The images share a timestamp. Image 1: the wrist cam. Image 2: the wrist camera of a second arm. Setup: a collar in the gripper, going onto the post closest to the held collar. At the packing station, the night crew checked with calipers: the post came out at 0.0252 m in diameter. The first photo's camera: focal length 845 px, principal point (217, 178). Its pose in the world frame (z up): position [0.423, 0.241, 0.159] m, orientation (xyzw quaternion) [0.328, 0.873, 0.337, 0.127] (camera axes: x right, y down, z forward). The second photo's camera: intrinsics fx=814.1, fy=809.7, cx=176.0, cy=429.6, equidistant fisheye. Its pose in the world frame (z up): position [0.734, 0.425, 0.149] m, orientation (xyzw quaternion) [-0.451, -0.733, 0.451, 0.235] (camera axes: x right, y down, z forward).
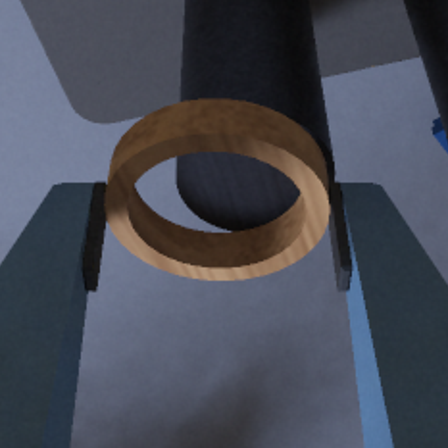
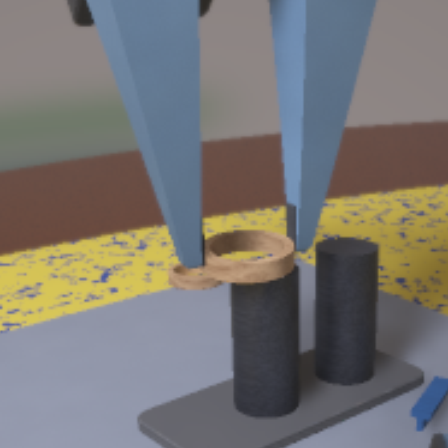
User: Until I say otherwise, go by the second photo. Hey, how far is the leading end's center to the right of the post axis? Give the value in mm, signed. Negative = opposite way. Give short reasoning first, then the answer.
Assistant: Leading end at (247, 265), post at (264, 268)
Gap along the axis ≈ 1.7 mm
Pushed straight on, it lands at (247, 269)
Its miss has a component of 16.6 px to the left
Scale that way ≈ 2.8 px/mm
Offset = 16.6 / 2.8 = 5.9 mm
So: -5.9

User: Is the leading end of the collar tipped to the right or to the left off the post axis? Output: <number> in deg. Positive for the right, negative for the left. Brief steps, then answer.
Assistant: Leading end at (247, 265)
10 mm back along its center line: (246, 239)
If it were straight, that would be at (246, 238)
The difference has a component of 0.1 px to the right
At about 2.84 px/mm, that's 0.1 / 2.84 = 0.0 mm
Its tail end leans asin(0.0 / 10) = 0° that way
So: 0

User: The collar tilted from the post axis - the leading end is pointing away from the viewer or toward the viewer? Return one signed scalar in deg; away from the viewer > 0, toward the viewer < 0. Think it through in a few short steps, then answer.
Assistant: If it were straight, the collar would be seen about 73° from end-on
It's seen about 67° from end-on
Its tail end leans 73 - 67 = 6° toward the viewer, so its leading end points away from the viewer
So: 6

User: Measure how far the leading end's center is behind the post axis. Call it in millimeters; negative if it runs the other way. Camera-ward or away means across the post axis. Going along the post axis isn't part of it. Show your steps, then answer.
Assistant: The second photo: leading end at (247, 265), post at (264, 268)
The first photo: leading end at (218, 178), post at (255, 178)
Let g be the gap along the axis, d the offset away from the second photo's camera, and s the offset to the right in the second photo
s ≈ -6.0 mm
In the second photo it looks 1.3 mm out along the axis: 0.95 g + 0.3 d = 1.3
In the first photo it looks -0.3 mm out along the axis: 0.67 g - 0.65 d + 0.35 s = -0.3
Solving: g = 1.7 mm, d = -1.0 mm
So: -1.0

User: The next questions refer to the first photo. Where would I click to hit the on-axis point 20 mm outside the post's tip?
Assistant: (259, 273)

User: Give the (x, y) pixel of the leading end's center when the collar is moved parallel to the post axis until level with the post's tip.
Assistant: (218, 170)
